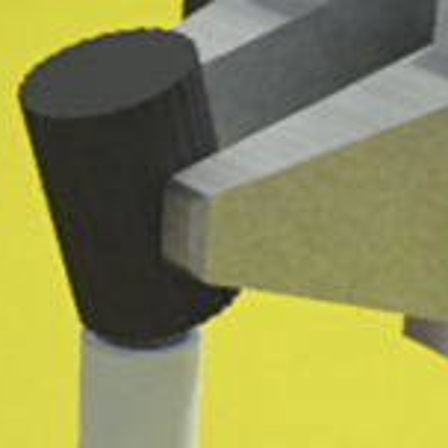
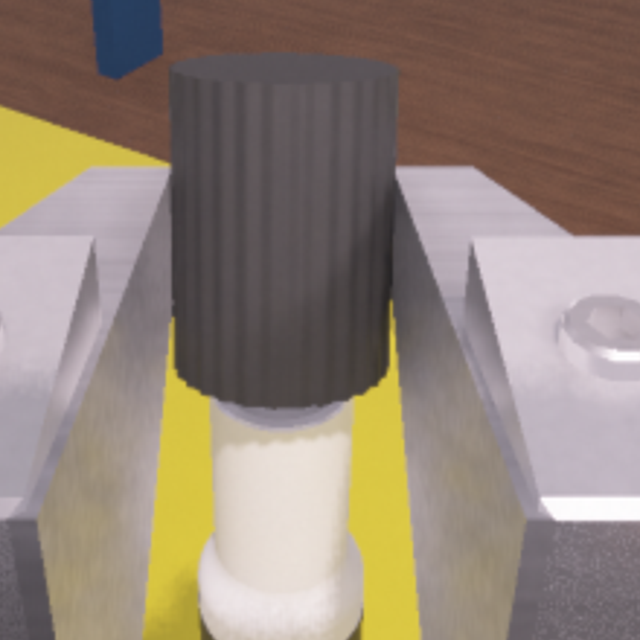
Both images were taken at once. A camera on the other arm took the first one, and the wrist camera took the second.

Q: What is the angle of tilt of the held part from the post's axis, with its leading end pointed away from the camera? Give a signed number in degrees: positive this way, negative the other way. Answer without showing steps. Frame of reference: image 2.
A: -17
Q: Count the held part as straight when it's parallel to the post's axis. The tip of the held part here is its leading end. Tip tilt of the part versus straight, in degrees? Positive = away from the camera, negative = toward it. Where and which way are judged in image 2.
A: -17°
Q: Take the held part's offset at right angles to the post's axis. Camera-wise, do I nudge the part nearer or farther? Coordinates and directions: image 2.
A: farther
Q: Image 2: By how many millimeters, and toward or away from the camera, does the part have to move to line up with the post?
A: 2.2 mm away from the camera.
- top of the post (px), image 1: [140, 331]
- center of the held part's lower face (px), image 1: [160, 293]
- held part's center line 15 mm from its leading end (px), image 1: [126, 153]
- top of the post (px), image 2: [281, 378]
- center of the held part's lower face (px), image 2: [281, 362]
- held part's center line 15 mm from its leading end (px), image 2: [283, 175]
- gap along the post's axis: 3.5 mm
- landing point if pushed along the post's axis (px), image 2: [281, 396]
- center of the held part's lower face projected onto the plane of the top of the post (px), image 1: [159, 327]
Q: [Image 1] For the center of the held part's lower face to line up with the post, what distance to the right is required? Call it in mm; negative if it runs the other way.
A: -1.8
